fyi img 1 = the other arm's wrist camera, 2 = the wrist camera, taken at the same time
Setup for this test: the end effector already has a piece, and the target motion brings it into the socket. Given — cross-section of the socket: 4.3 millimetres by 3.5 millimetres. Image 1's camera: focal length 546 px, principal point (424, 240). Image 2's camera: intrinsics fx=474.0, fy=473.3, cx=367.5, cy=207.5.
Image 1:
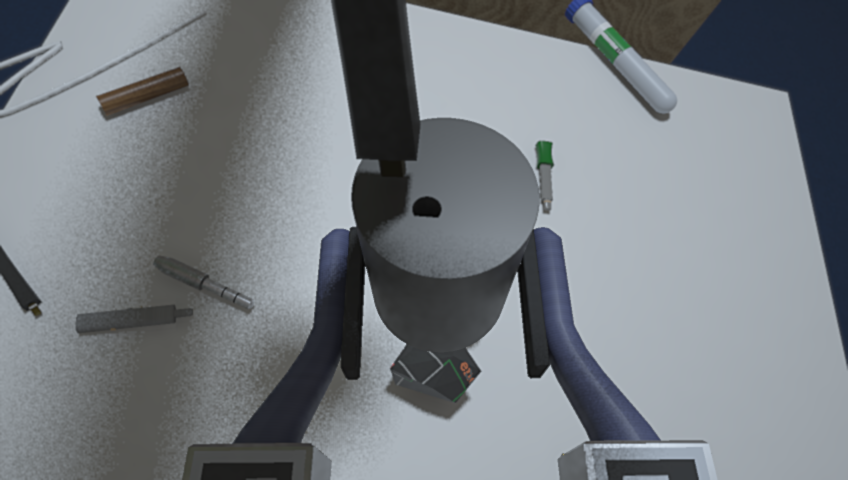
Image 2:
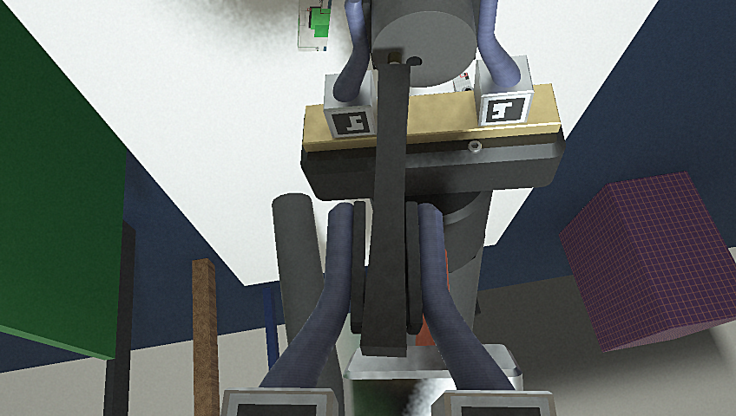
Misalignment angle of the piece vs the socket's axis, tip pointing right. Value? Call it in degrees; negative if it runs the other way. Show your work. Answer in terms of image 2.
Tip at (394, 56)
50 mm back along its center line: (388, 224)
If it were straight, that would be at (400, 235)
The difference has a component of 10.6 px left
At about 4.79 px/mm, that's 10.6 / 4.79 = 2.2 mm
Its tail end leans asin(2.2 / 50) = 3° that way, so its tip points right
Answer: 3
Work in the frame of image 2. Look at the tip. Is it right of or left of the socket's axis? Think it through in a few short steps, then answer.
Tip at (394, 56), socket at (414, 62)
Gap along the axis ≈ 2.2 mm
Pushed straight in, it lands at (394, 50)
Its miss has a component of 18.9 px left
Scale that way ≈ 3.79 px/mm
Offset = 18.9 / 3.79 = 5.0 mm
Answer: Left
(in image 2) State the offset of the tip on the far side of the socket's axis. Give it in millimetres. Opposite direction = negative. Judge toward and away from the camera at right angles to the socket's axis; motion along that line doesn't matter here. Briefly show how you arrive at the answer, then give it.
Image 2: tip at (394, 56), socket at (414, 62)
Image 1: tip at (393, 171), socket at (426, 209)
Let g be the gap along the axis, d the offset away from image 2's camera, and s the offset to the right in image 2
s ≈ -5.0 mm
In image 2 it looks -1.7 mm out along the axis: 0.74 g + 0.67 d + 0.02 s = -1.7
In image 1 it looks 5.4 mm out along the axis: 0.5 g - 0.87 d - 0.02 s = 5.4
Solving: g = 2.2 mm, d = -4.8 mm
Answer: -4.8
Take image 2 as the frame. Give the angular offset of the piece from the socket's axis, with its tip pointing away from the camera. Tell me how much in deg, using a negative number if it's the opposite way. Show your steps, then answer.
Tip at (394, 56)
50 mm back along its center line: (388, 224)
If it were straight, that would be at (400, 235)
The difference has a component of 9.8 px closer to the camera
At about 1.86 px/mm, that's 9.8 / 1.86 = 5.3 mm
Its tail end leans asin(5.3 / 50) = 6° that way, so its tip points farther from the camera
Answer: 6
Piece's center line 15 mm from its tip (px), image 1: (382, 91)
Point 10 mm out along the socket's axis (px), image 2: (415, 91)
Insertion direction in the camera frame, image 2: [0.00, -0.90, 0.43]
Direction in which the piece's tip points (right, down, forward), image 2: [0.06, -0.85, 0.52]
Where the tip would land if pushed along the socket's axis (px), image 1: (394, 179)
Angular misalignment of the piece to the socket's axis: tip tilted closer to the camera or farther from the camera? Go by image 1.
Closer
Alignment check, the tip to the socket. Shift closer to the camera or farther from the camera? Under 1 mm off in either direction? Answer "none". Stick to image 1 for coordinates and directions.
Closer
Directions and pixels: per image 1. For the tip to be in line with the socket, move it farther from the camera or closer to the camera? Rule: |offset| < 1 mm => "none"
Closer
